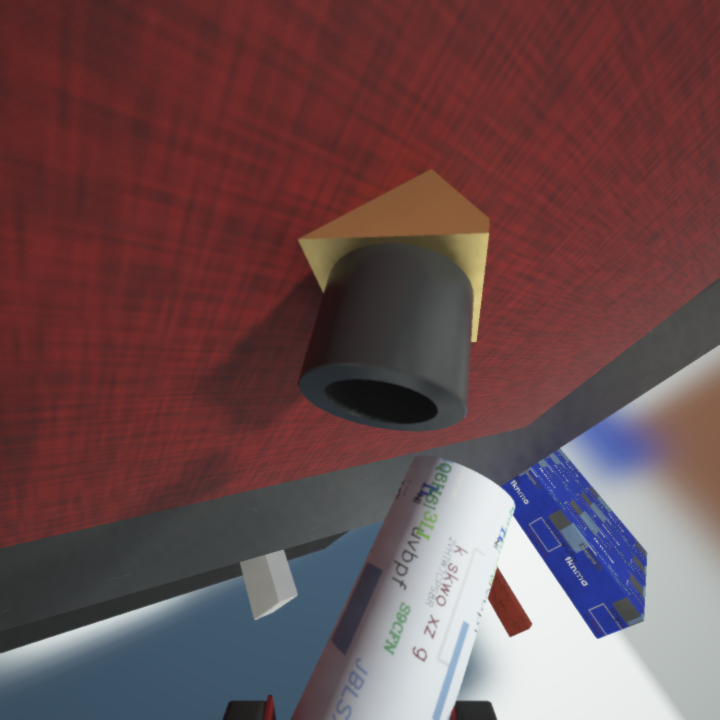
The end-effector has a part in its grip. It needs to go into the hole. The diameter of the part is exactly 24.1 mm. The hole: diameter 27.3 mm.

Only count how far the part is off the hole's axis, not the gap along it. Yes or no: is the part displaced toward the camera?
No

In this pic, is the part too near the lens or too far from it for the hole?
Too far

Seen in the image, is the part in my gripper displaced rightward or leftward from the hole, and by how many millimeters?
Rightward, 20.6 mm

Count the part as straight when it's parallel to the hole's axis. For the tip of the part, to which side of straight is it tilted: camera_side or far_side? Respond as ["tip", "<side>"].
["tip", "far_side"]

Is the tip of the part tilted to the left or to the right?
The tip is tilted to the right.

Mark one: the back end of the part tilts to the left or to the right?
left
